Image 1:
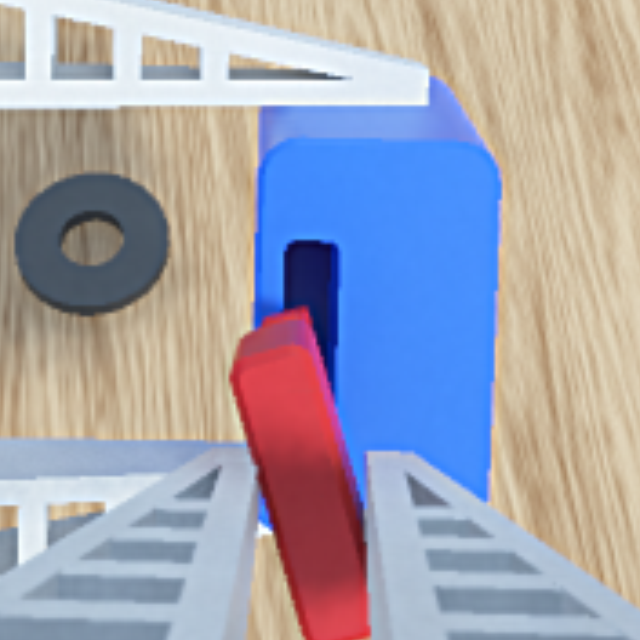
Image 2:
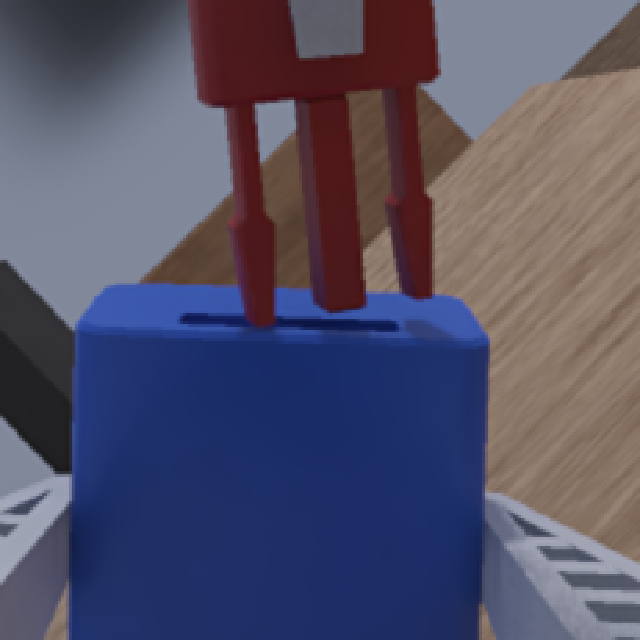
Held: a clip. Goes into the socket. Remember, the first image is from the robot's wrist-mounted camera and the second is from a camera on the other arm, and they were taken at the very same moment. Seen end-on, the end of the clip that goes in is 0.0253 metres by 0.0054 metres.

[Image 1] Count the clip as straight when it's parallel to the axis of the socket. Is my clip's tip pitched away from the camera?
Yes.

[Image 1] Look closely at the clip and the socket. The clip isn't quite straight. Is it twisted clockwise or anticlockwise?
anticlockwise

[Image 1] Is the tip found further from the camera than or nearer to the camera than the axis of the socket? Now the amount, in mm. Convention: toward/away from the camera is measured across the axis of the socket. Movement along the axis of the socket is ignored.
Further, 6.1 mm

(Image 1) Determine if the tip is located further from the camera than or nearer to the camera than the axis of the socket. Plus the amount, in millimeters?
Further, 6.1 mm

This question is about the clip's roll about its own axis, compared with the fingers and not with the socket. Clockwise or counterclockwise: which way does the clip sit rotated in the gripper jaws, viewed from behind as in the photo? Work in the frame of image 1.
Counterclockwise

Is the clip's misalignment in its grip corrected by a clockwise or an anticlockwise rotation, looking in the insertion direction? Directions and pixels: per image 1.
Clockwise

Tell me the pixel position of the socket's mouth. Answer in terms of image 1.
(309,348)

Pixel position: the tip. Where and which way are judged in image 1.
(310,402)

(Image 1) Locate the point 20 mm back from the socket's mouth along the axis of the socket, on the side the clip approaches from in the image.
(313,405)

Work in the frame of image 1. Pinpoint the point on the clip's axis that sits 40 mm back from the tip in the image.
(307,493)

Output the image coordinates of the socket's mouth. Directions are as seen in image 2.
(289,322)

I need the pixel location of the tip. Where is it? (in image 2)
(340,307)

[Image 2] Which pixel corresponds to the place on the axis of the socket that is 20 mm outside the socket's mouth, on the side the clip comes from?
(294,158)

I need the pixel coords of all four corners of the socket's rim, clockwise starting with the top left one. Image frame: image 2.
(181,312), (397,320), (401,332), (177,324)

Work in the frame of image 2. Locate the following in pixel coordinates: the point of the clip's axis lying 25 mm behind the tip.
(321,103)

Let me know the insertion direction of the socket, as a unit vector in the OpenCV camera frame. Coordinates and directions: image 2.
[-0.03, 1.00, 0.03]

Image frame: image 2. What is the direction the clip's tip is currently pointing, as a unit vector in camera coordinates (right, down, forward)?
[0.10, 0.99, 0.06]

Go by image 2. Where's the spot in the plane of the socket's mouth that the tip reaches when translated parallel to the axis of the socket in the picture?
(339,323)

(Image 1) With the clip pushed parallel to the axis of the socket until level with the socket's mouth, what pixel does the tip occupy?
(310,397)

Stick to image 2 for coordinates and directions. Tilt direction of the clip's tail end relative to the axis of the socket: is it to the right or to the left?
Left

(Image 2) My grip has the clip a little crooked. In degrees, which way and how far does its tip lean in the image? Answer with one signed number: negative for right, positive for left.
-7°

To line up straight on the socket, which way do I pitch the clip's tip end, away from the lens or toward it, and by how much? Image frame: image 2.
Toward the lens, 2°

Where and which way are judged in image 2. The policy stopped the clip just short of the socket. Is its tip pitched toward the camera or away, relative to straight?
Its tip is pitched away from the camera.
